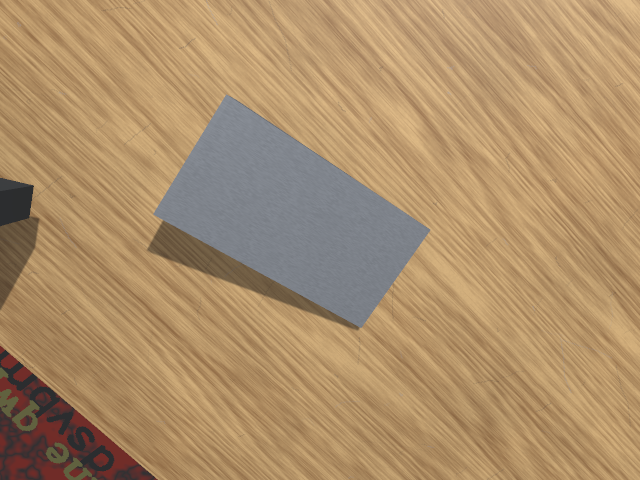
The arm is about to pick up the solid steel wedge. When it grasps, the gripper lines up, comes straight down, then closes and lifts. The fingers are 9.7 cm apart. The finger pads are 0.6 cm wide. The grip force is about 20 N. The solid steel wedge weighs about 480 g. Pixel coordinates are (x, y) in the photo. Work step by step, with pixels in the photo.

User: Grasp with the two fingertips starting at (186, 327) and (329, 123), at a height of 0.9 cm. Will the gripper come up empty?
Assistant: Way in: clear.
The fingers overlap it by 0.9 cm from their tips.
Width at the pads: 4.8 cm
Once gripped, the pads press on it head-on.
Weight: about 480 g
Center of mass: (274, 203), 0.1 cm horizontally from the middle of where it's gripped
The pads can hold that.
Answer: No
